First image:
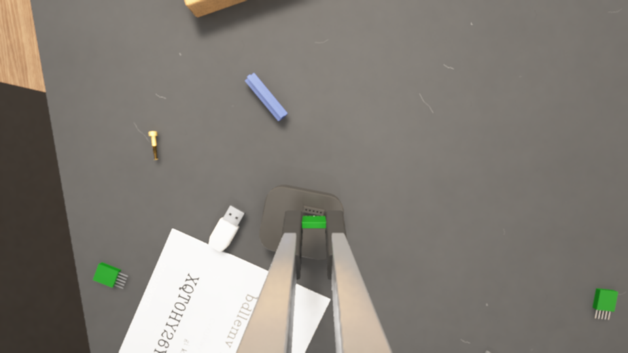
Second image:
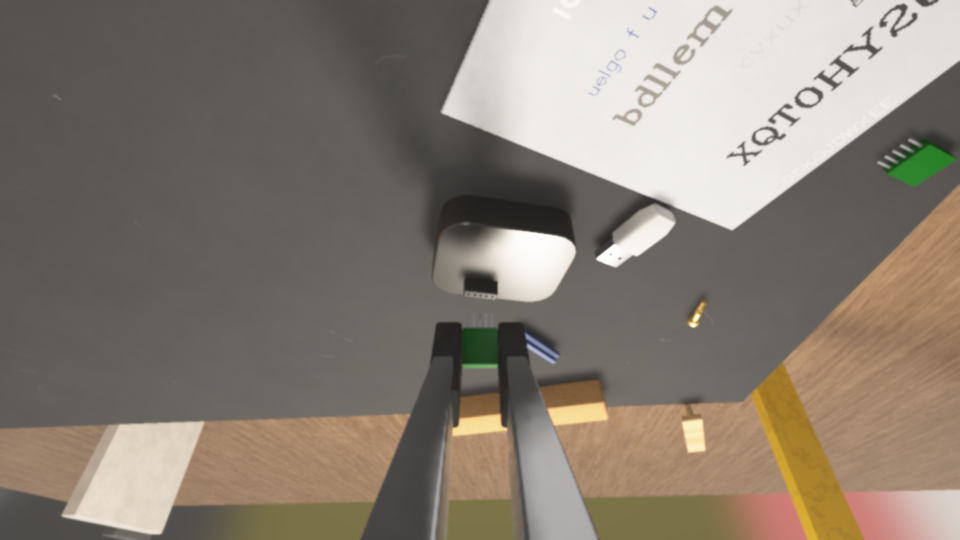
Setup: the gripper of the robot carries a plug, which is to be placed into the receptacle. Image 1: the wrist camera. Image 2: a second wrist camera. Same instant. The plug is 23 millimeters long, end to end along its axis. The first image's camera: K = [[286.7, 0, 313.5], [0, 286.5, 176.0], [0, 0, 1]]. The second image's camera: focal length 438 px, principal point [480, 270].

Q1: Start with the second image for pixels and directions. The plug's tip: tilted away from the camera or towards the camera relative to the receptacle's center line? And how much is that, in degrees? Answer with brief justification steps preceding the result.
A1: Tip at [479, 314]
20 mm back along its center line: [479, 358]
If it were straight, that would be at [479, 358]
The difference has a component of 0.0 px towards the camera
At about 1.18 px/mm, that's 0.0 / 1.18 = 0.0 mm
Its tail end leans asin(0.0 / 20) = 0° that way
Answer: 0 degrees
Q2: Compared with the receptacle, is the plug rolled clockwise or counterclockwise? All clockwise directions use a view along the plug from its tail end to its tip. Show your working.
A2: Across its tip, its midline runs from [466, 314] to [493, 314]
Matched to the receptacle, that would run from [466, 312] to [492, 315]
So it's rolled about 11° counterclockwise
Answer: Counterclockwise
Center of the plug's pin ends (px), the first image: [314, 216]
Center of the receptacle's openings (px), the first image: [313, 211]
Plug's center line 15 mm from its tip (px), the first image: [314, 221]
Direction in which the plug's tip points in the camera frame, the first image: [0.00, -0.08, 1.00]
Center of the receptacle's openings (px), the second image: [480, 295]
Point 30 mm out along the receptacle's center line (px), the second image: [480, 359]
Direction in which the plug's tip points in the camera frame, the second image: [0.00, -0.79, 0.61]
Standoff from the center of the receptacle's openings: 10.1 mm
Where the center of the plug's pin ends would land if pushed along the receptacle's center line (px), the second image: [479, 293]
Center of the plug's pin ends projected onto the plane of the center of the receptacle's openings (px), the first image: [314, 213]
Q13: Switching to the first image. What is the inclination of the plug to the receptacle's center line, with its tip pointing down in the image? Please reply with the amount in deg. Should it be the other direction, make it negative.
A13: 0
